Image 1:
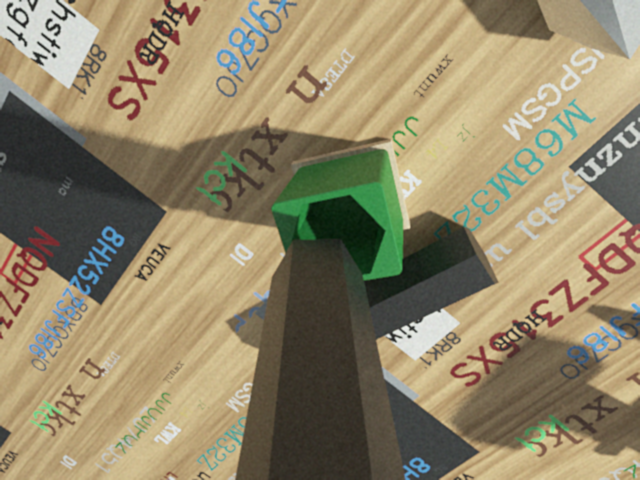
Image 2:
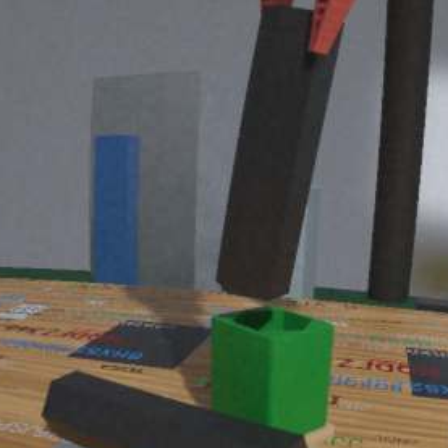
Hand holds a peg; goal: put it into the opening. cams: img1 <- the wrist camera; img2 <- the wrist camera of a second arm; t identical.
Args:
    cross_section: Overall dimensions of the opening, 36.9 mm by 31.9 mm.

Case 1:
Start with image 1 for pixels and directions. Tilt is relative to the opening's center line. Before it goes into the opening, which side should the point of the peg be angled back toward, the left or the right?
It should be angled back toward the right.
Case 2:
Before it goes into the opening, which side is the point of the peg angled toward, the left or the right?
It's angled toward the left.
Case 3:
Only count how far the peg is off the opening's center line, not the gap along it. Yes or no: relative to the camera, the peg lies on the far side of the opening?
Yes
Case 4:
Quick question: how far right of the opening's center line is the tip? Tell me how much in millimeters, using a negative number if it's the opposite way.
-2.3
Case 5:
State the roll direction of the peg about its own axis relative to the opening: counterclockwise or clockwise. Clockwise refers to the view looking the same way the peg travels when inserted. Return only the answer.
clockwise
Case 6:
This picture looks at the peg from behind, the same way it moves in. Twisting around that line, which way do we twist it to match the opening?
Counterclockwise.
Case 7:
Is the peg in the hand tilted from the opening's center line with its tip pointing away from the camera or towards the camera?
away
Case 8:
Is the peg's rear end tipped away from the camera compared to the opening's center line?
no
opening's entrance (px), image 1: x=336, y=239
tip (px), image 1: x=317, y=275
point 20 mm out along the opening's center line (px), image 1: x=328, y=264
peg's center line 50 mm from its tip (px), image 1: x=318, y=361
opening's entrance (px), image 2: x=272, y=320
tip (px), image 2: x=252, y=286
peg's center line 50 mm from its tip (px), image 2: x=272, y=170
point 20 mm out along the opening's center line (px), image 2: x=274, y=274
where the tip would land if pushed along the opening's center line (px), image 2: x=250, y=318
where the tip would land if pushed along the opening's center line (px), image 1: x=323, y=258
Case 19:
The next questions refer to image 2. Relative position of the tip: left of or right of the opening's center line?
left
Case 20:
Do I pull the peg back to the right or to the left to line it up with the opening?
right
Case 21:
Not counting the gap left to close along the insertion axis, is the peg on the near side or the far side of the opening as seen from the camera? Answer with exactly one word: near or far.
far
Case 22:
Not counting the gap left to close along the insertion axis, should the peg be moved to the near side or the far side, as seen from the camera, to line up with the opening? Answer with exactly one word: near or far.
near
